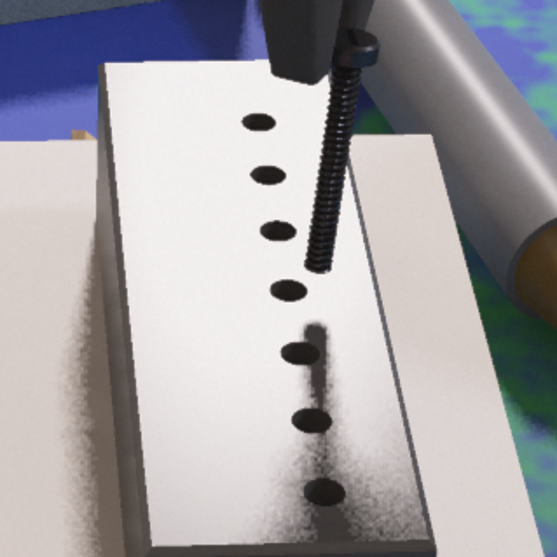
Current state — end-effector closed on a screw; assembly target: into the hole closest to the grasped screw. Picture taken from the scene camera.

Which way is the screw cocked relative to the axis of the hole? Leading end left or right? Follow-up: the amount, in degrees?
left, 4°
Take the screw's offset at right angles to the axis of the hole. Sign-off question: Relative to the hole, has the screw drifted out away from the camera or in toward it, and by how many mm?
In toward the camera, 1 mm
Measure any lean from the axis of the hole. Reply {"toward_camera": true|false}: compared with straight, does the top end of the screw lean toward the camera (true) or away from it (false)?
{"toward_camera": false}
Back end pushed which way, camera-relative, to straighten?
Toward the camera.
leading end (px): (317, 268)
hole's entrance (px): (288, 290)
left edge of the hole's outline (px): (269, 289)
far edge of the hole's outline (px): (289, 279)
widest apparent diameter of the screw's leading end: 29 px
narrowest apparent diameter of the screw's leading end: 12 px
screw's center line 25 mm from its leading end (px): (351, 41)
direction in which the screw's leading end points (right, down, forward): [-0.10, 0.90, 0.42]
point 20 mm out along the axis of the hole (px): (299, 128)
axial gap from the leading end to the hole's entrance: 4 mm
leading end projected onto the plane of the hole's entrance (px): (315, 297)
